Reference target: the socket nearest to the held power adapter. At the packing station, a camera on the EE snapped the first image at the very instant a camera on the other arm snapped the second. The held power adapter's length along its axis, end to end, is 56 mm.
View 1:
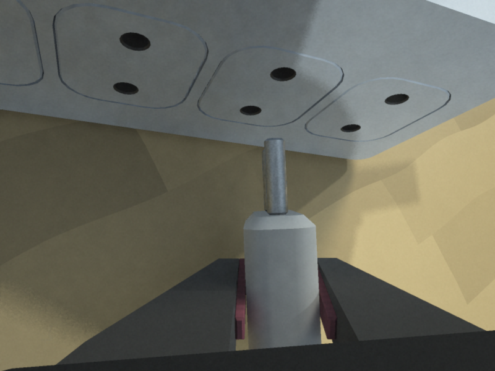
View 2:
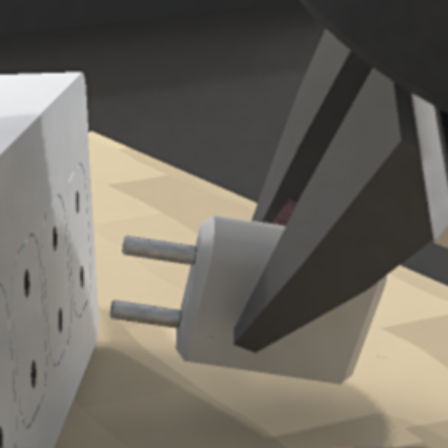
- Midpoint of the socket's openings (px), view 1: (265, 94)
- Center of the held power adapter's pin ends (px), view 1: (271, 144)
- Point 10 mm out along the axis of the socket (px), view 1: (266, 132)
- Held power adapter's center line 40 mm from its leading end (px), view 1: (279, 316)
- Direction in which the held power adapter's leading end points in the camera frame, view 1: [-0.04, -1.00, 0.03]
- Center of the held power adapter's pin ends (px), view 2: (116, 277)
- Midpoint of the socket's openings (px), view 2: (57, 279)
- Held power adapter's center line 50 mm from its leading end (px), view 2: (339, 311)
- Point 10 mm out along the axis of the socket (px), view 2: (102, 279)
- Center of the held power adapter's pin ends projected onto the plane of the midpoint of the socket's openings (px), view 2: (58, 278)
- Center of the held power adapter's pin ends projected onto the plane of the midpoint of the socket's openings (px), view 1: (270, 95)

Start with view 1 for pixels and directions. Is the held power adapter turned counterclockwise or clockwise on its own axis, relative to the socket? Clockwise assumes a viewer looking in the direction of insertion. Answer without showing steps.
Counterclockwise

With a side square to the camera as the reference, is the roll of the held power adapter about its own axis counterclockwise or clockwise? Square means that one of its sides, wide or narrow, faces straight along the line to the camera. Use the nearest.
Clockwise

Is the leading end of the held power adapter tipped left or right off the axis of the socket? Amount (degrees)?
Left, 1°

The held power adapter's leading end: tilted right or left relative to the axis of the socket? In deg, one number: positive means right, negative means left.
-1

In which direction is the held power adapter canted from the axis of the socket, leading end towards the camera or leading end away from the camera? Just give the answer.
Towards

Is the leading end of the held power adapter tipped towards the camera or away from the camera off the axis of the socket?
Towards

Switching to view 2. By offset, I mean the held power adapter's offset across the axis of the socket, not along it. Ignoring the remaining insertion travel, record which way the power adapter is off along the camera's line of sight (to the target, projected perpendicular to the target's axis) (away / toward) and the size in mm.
Away, 1 mm
